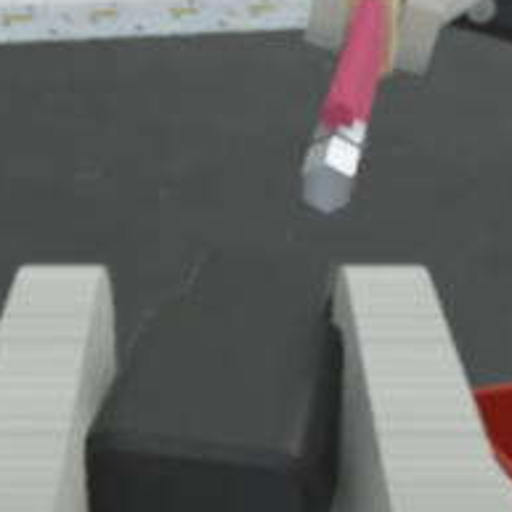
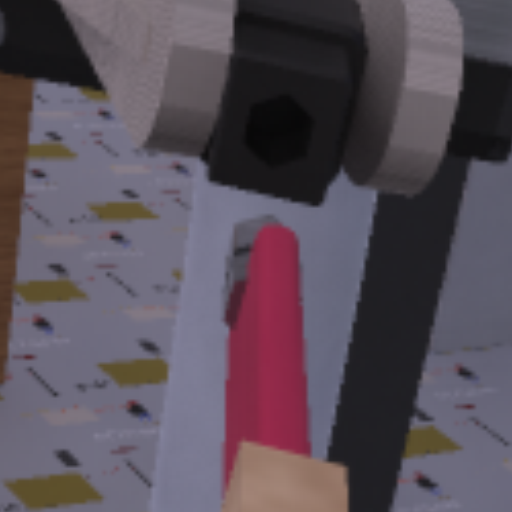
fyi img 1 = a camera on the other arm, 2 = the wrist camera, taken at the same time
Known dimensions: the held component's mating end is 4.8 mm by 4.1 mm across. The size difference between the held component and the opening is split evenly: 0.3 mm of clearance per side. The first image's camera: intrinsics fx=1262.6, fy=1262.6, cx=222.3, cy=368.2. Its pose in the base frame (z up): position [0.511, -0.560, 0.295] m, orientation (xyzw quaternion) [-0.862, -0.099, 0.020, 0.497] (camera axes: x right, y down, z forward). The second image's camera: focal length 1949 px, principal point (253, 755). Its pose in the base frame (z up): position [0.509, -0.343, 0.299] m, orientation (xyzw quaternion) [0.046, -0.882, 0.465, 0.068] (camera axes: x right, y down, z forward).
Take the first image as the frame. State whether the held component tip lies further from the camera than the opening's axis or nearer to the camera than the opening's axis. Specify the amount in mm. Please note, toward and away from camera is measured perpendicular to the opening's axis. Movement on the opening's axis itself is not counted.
further, 0.9 mm
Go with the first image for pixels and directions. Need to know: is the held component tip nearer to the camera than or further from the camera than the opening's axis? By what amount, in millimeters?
further, 0.9 mm
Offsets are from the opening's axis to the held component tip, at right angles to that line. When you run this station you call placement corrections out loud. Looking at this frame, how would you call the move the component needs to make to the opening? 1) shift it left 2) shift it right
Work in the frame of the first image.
1
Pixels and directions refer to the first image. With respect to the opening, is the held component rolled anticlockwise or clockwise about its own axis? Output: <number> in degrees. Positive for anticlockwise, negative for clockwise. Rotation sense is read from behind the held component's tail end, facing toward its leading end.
-2
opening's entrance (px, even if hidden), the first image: (269, 318)
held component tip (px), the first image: (327, 187)
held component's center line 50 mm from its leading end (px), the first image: (376, 13)
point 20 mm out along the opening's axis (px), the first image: (310, 195)
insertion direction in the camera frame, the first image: [-0.19, 0.52, -0.83]
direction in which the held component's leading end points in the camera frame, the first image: [-0.18, 0.52, -0.83]
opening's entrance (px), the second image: (278, 131)
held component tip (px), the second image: (262, 248)
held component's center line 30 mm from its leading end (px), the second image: (263, 438)
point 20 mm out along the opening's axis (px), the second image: (278, 212)
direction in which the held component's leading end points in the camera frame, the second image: [0.00, -0.53, 0.85]
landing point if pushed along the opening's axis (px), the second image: (264, 144)
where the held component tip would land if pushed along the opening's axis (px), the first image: (281, 334)
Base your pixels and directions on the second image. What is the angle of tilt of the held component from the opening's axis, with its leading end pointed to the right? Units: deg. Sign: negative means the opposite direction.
-1
